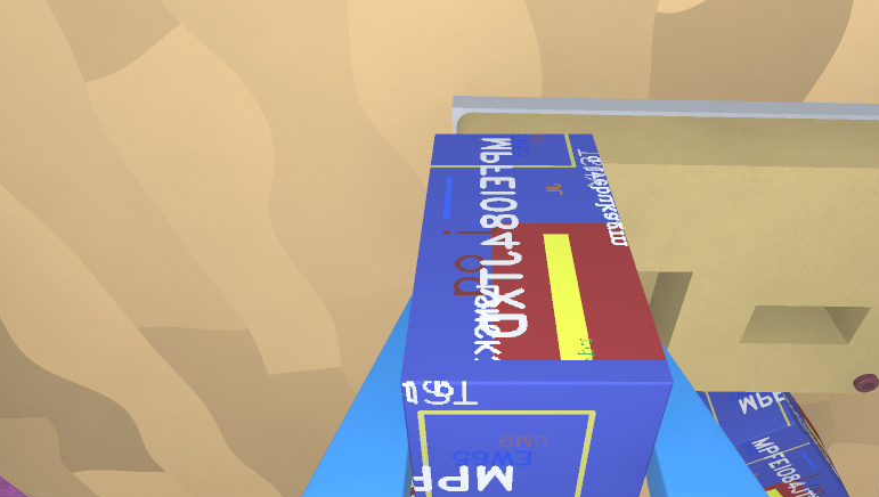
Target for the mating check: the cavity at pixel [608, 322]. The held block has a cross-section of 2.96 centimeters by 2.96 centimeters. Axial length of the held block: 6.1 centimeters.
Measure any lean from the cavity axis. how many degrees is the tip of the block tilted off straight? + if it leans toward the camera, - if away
-2°
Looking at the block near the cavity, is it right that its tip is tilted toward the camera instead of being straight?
No
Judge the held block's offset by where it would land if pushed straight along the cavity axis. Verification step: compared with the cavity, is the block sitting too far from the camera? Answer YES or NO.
NO
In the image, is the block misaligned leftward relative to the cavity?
Yes
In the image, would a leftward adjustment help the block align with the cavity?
No
